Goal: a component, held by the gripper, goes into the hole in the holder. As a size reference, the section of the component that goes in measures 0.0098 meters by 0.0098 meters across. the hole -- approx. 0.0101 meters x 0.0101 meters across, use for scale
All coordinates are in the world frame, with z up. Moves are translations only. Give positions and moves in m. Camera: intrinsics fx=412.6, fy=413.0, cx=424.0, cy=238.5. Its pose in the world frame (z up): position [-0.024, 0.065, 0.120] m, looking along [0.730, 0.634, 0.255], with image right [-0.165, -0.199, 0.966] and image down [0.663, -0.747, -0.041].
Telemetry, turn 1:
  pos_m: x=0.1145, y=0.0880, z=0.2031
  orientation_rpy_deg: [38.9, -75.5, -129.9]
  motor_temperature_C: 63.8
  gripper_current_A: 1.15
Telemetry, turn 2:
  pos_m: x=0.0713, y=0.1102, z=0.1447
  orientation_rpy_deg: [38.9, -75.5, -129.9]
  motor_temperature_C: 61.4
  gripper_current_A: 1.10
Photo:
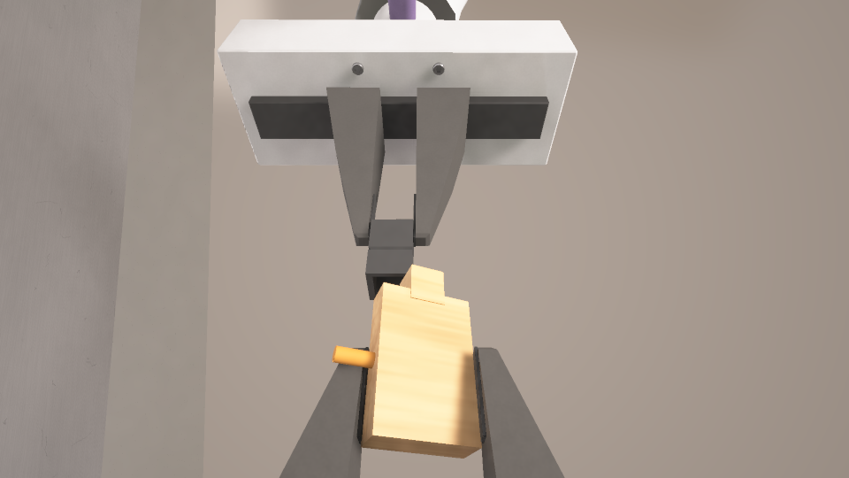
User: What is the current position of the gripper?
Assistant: x=0.0713, y=0.1102, z=0.1447
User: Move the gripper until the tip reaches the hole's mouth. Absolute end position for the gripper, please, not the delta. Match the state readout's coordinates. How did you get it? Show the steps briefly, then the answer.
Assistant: Now at x=0.0713, y=0.1102, z=0.1447
Move by x=0.0081, y=0.0028, z=-0.0081
x: 0.0713 + 0.0081 = 0.0794
y: 0.1102 + 0.0028 = 0.1130
z: 0.1447 - 0.0081 = 0.1366
Final answer: x=0.0794, y=0.1130, z=0.1366
